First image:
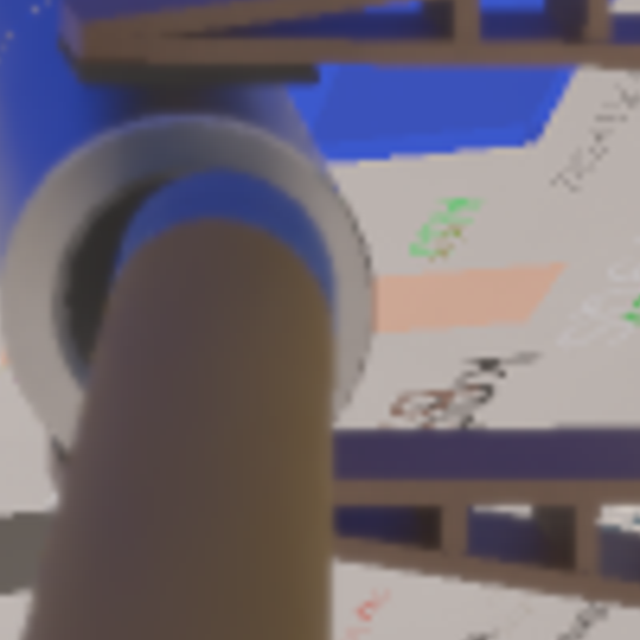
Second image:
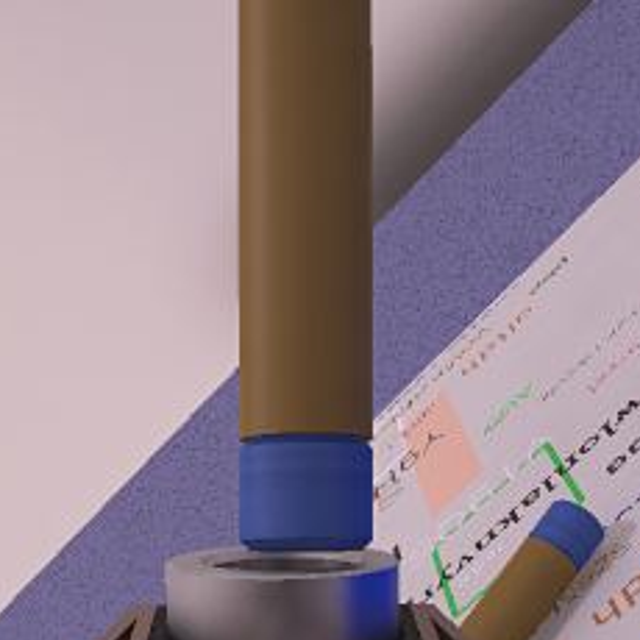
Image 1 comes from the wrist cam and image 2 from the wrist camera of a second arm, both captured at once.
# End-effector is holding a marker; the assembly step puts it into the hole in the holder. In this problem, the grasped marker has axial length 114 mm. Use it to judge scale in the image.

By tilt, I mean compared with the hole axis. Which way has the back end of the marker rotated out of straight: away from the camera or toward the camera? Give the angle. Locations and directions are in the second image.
Away from the camera, 9.6°
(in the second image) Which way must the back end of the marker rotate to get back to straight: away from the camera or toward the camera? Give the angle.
Toward the camera, 9.6°
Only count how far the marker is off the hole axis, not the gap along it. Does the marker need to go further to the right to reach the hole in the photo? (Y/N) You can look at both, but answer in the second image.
N
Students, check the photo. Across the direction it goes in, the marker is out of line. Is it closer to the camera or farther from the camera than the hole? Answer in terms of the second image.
Closer
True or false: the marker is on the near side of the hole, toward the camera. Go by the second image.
True
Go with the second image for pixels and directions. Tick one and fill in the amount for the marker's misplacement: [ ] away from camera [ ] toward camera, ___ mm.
Toward camera, 2.3 mm
